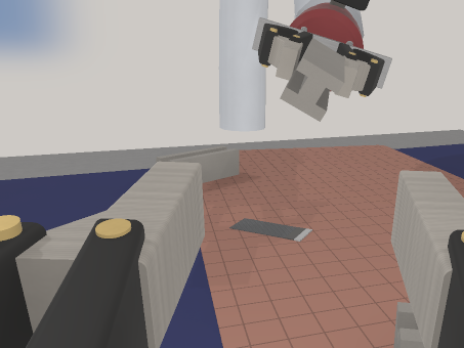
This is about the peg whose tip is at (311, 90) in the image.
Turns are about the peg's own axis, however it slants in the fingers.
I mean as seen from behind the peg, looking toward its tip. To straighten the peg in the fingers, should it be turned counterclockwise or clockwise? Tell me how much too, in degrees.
14 deg clockwise
